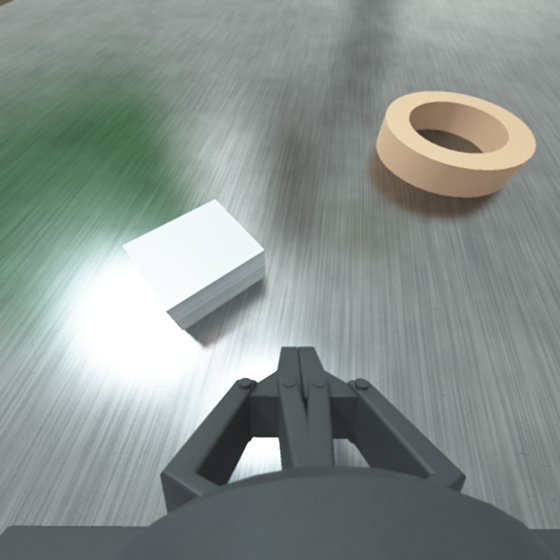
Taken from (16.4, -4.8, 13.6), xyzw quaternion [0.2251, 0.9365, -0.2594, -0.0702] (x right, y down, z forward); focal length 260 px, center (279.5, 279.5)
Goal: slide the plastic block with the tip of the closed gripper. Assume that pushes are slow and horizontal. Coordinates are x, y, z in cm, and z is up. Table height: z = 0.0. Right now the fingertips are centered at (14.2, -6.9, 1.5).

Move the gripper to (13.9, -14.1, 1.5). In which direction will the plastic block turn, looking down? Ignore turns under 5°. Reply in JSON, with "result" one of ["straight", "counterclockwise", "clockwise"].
{"result": "counterclockwise"}

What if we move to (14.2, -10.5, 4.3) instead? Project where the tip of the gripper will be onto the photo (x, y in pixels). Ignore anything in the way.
(259, 269)

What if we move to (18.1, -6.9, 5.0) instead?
(194, 395)

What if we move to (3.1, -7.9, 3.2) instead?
(475, 238)

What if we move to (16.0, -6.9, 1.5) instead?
(262, 383)

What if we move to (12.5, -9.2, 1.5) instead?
(304, 306)
